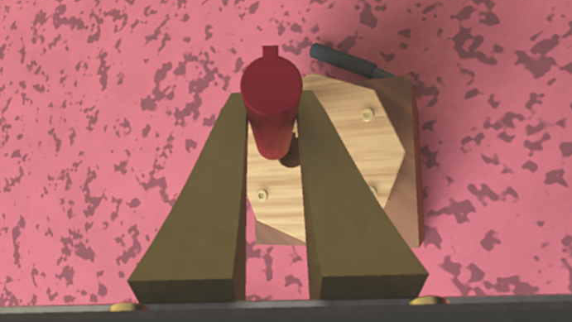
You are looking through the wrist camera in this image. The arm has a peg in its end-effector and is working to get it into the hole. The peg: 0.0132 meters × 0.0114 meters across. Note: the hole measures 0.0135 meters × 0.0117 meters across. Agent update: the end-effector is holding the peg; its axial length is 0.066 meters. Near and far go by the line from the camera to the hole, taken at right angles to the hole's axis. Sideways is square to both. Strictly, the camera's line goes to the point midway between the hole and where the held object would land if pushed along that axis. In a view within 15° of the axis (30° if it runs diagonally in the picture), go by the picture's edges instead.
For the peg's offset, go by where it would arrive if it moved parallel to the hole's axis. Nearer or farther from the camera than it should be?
farther
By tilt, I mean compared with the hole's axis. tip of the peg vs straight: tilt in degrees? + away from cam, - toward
+19.9°
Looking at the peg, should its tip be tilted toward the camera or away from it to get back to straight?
toward
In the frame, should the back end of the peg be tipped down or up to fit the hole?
down
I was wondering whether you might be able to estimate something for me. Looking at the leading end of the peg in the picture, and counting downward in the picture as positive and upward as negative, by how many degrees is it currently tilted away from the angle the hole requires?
+8.3°
